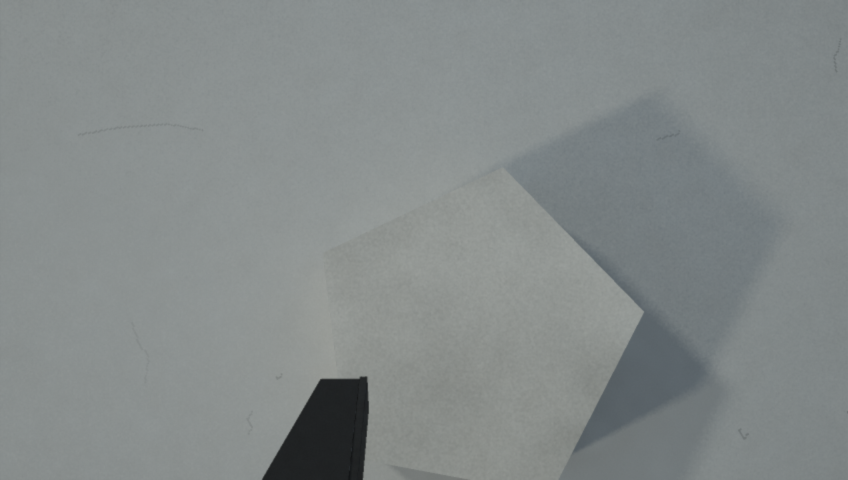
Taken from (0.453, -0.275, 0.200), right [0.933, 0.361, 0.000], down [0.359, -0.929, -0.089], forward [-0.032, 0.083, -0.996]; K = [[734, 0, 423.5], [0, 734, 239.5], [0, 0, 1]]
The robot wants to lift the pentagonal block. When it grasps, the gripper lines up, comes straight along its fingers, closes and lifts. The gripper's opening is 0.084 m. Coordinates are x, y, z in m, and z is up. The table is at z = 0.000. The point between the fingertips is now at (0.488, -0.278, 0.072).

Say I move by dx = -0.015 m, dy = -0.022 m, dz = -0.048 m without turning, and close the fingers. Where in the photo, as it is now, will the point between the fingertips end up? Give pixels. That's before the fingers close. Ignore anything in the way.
(466, 433)

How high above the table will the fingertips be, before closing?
0.023 m

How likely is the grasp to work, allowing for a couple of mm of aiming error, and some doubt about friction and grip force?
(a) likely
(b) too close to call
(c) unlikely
c
